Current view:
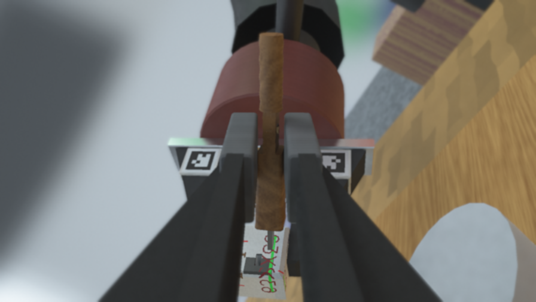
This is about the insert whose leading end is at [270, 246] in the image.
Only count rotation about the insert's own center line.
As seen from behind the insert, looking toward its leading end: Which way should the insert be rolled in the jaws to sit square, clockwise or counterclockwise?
Counterclockwise

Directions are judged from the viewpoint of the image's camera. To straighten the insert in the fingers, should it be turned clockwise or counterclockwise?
Counterclockwise
